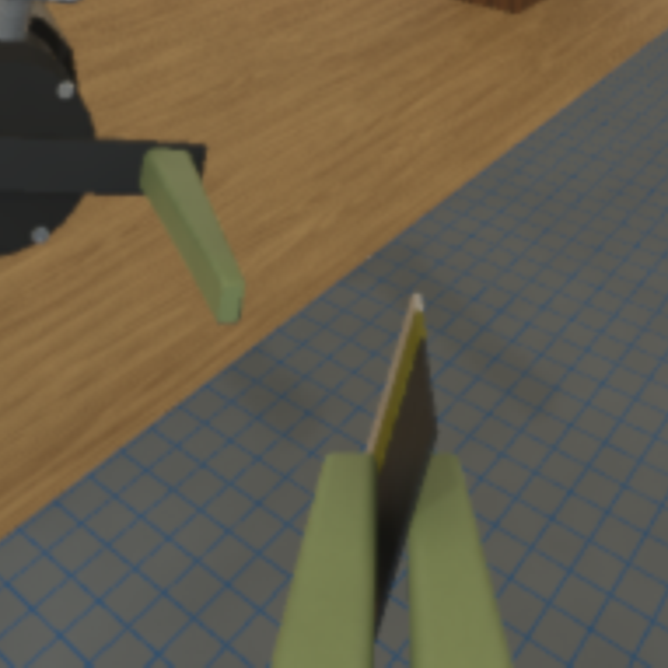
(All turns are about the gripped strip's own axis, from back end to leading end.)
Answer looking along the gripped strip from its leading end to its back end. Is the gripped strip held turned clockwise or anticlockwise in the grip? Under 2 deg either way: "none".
Anticlockwise
